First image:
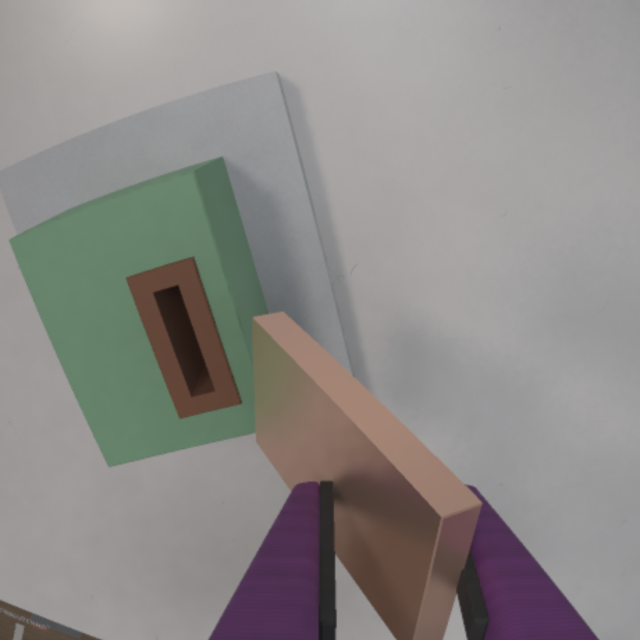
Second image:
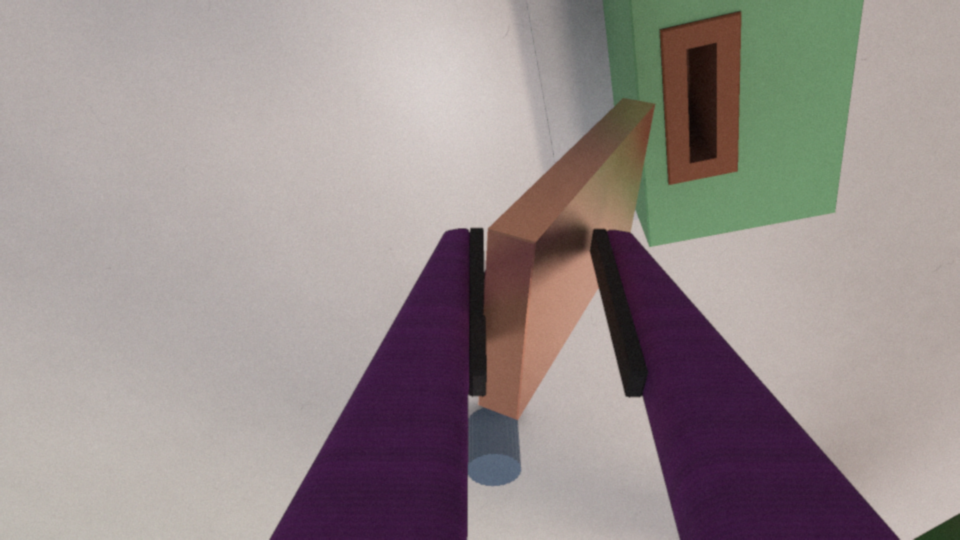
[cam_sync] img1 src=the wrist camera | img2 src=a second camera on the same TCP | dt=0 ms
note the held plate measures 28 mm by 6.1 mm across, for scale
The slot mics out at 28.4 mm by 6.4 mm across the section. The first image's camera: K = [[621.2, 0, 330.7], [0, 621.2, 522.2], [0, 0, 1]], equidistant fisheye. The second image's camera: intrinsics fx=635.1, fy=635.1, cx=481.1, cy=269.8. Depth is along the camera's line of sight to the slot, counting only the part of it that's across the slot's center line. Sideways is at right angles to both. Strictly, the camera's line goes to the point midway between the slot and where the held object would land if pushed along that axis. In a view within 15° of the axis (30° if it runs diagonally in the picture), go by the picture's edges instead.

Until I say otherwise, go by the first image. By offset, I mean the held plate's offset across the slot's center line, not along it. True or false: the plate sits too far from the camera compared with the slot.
False
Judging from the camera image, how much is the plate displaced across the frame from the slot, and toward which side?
20 mm toward the right
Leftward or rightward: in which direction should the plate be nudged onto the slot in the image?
Leftward
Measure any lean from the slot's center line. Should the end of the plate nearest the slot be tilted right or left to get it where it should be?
right
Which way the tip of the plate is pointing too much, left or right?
It points too much to the left.
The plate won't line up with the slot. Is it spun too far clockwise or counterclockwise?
It's spun 14° too far clockwise.
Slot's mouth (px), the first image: (184, 342)
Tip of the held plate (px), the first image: (268, 379)
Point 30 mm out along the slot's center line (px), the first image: (155, 399)
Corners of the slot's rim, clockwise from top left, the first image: (152, 292), (178, 284), (215, 391), (191, 397)
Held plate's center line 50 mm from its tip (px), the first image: (407, 546)
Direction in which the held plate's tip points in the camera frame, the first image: [-0.46, -0.62, 0.63]
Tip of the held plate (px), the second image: (626, 170)
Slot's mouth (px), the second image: (702, 106)
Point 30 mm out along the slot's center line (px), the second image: (747, 171)
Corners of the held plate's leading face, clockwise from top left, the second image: (623, 97), (655, 103), (630, 236), (601, 229)
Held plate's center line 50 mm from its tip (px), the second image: (530, 297)
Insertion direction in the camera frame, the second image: [-0.01, -0.61, 0.79]
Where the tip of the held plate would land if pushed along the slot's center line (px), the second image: (605, 114)
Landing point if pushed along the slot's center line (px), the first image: (277, 332)
